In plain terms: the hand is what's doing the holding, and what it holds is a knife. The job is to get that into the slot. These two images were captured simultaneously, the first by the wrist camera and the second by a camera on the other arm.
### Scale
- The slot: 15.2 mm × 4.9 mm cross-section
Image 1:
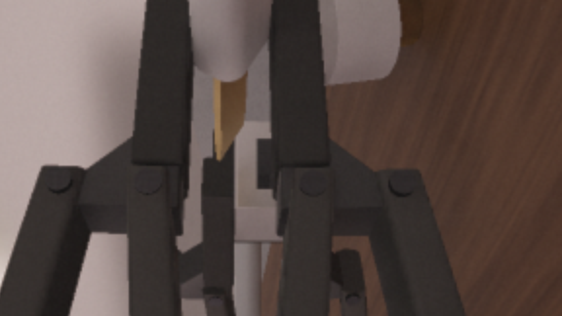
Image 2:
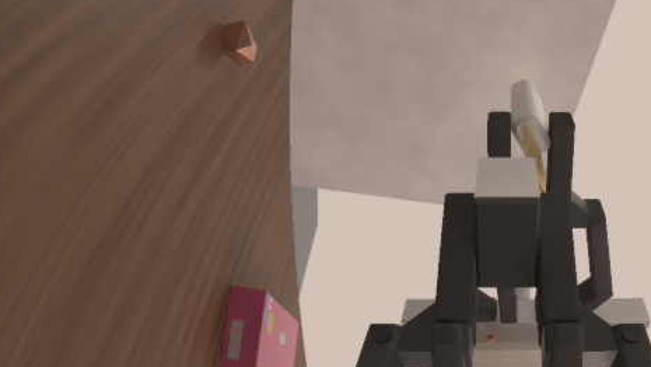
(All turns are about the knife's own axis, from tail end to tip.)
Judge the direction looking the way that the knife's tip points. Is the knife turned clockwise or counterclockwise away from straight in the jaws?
clockwise
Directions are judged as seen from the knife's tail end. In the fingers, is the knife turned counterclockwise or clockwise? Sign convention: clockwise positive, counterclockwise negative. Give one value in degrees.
29
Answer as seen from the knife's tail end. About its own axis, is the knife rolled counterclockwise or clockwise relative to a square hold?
clockwise
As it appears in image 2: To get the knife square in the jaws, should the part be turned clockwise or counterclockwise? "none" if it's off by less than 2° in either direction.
clockwise
